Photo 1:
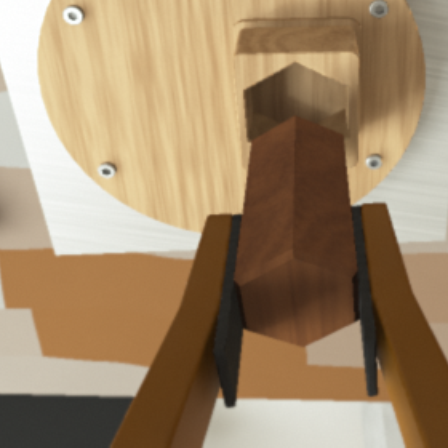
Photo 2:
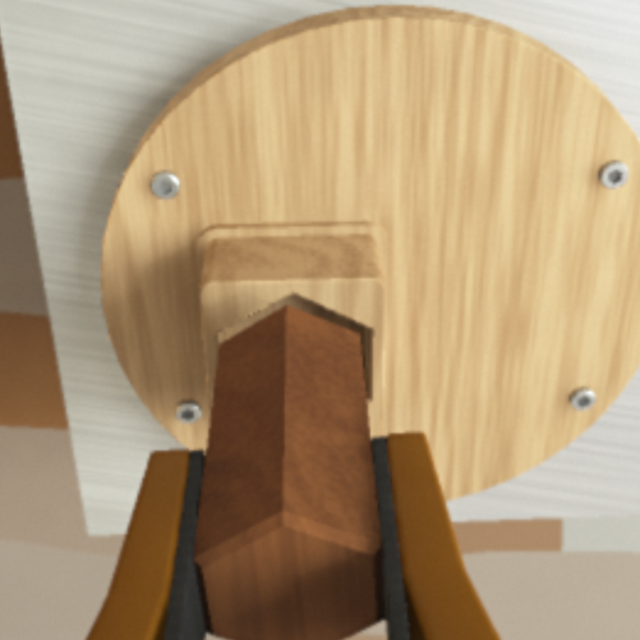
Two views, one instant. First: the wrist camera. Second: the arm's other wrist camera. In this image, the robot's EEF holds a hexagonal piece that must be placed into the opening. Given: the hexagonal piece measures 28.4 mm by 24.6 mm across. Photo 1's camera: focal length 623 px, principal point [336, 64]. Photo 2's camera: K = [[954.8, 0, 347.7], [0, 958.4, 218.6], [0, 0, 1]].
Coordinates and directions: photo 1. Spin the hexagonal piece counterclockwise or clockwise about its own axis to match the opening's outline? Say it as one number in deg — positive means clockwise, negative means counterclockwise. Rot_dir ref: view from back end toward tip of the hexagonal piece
3
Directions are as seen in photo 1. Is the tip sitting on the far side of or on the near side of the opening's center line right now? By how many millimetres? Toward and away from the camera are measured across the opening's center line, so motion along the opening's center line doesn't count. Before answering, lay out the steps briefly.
Photo 1: tip at [299, 156], opening at [298, 114]
Photo 2: tip at [293, 367], opening at [295, 368]
Let g be the gap along the axis, d the offset away from photo 1's camera, and s the offset to the right in photo 1
s ≈ 0.5 mm
In photo 1 it looks 11.4 mm out along the axis: 0.53 g + 0.84 d = 11.4
In photo 2 it looks -0.1 mm out along the axis: 0.6 g - 0.8 d - 0.01 s = -0.1
Solving: g = 9.7 mm, d = 7.4 mm
So: Far side, 7.4 mm
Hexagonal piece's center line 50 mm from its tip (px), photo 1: [298, 304]
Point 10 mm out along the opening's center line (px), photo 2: [295, 401]
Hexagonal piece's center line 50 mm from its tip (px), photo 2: [291, 595]
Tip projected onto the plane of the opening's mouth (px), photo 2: [293, 336]
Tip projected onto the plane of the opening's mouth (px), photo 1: [299, 136]
